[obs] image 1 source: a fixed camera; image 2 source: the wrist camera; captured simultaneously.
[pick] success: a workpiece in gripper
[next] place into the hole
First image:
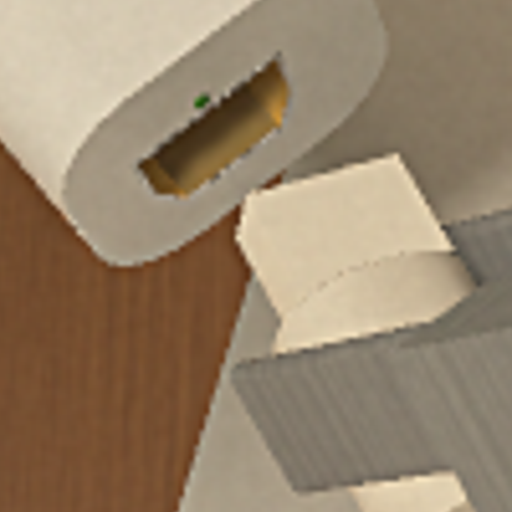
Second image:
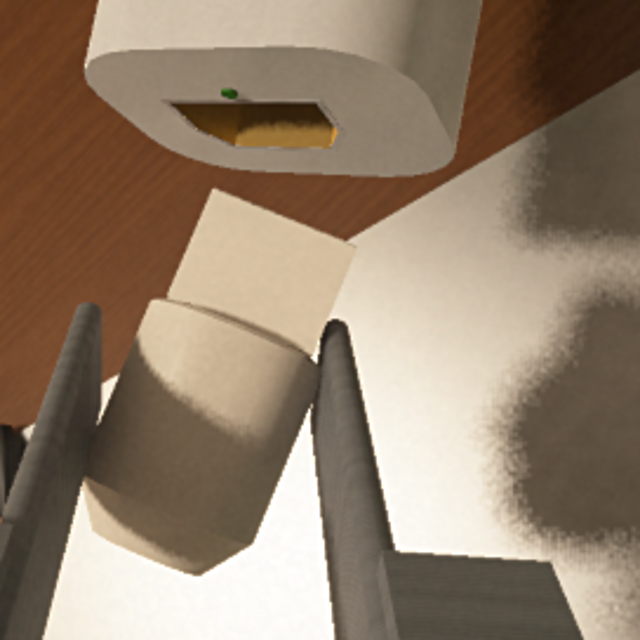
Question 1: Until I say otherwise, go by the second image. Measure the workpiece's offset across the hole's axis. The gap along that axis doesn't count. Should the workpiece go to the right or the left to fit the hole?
It should go to the left.
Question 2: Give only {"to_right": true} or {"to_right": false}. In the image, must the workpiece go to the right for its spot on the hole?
{"to_right": false}
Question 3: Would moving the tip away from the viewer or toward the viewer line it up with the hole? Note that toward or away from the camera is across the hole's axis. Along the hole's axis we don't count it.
Toward
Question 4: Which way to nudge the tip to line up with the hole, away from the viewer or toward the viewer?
Toward
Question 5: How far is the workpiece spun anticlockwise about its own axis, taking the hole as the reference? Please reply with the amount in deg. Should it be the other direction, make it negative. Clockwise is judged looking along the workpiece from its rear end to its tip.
-25
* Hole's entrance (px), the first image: (220, 136)
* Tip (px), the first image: (312, 209)
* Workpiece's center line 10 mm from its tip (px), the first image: (351, 276)
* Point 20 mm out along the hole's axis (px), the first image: (329, 260)
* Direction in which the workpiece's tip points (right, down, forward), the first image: [-0.50, -0.79, 0.36]
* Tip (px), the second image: (282, 229)
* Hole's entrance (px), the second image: (261, 125)
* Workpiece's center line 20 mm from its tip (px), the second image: (221, 375)
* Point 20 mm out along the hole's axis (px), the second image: (230, 283)
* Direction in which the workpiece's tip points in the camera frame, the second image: [0.39, -0.92, 0.06]
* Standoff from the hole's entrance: 11 mm
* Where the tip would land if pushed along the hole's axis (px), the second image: (298, 143)
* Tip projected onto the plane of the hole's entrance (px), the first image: (251, 140)
